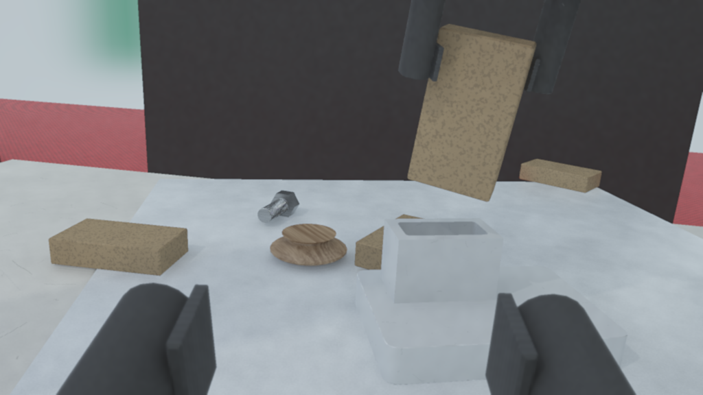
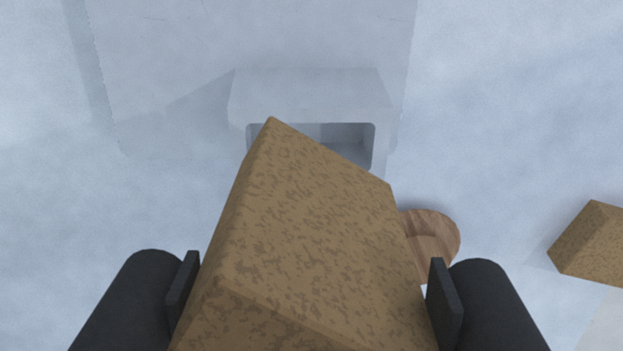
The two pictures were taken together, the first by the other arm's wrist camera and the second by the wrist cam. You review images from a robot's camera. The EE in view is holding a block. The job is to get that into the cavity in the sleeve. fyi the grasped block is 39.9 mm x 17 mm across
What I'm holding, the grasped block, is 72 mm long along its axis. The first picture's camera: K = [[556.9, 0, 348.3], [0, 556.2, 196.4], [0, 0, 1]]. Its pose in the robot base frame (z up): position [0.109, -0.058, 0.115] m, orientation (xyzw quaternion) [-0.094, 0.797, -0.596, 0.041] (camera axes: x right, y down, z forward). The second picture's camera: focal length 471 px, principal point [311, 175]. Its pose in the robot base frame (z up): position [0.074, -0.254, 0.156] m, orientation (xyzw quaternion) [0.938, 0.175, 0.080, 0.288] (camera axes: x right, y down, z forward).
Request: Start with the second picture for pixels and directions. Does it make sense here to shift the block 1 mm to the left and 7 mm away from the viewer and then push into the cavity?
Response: No. Tilt the block's rear end 3° to the right and 10° away from the viewer, pivoting on its leading end. Twist it 30° anticlockwise, as seen from its rear end. Then make that move, and guide it straight in.
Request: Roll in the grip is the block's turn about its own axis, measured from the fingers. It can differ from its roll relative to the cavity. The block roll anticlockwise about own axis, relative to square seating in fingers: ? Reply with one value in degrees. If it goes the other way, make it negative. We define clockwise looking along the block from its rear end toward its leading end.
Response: -30
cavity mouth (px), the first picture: [442, 228]
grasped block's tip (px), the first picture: [450, 184]
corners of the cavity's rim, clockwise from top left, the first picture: [396, 222], [474, 221], [489, 234], [406, 235]
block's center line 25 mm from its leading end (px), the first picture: [462, 136]
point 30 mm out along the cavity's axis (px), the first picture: [447, 170]
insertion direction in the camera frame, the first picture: [-0.05, 0.96, 0.29]
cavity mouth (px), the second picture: [310, 148]
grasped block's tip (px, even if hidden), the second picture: [316, 173]
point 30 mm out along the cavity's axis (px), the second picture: [315, 204]
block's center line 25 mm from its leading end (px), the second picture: [315, 217]
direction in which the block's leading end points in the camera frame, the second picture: [0.02, -0.42, 0.91]
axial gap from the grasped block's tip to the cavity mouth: 25 mm
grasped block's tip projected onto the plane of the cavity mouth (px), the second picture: [312, 130]
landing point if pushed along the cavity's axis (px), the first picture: [445, 233]
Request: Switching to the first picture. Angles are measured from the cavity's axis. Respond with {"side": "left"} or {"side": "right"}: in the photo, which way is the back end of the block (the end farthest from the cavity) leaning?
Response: {"side": "right"}
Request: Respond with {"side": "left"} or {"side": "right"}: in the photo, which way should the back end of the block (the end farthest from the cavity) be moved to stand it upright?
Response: {"side": "left"}
